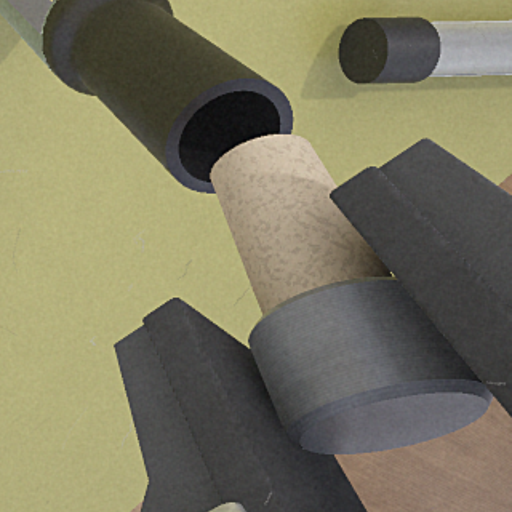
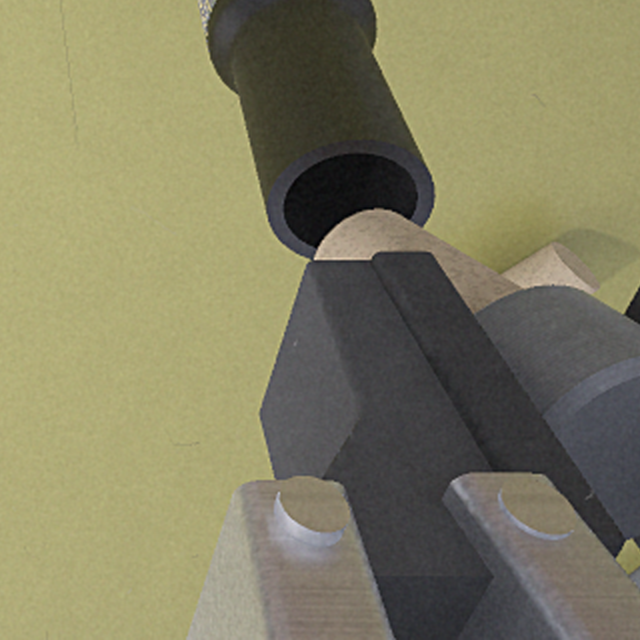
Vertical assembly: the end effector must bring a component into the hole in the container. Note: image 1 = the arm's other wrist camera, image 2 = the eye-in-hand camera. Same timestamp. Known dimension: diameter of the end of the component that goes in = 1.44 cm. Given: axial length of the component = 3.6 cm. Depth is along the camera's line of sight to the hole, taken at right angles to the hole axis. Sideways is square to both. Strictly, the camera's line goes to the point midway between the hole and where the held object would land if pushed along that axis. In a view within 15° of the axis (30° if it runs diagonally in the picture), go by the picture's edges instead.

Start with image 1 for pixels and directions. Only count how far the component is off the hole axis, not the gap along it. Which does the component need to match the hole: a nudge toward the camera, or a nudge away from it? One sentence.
It needs a nudge away from the camera.
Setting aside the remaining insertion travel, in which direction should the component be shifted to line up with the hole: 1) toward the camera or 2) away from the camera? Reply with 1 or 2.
2
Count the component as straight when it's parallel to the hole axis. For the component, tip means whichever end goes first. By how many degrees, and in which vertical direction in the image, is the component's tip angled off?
19° up
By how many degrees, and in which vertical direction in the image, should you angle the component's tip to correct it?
19° down
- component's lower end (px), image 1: [260, 164]
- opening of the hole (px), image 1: [229, 138]
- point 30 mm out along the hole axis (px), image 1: [370, 258]
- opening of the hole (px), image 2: [349, 204]
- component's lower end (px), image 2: [363, 260]
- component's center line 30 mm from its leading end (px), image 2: [571, 420]
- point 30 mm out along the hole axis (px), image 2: [414, 390]
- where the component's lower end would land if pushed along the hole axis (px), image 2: [347, 211]
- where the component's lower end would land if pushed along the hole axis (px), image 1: [224, 134]
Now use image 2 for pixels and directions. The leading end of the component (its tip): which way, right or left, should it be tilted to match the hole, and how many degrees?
Right, 23°
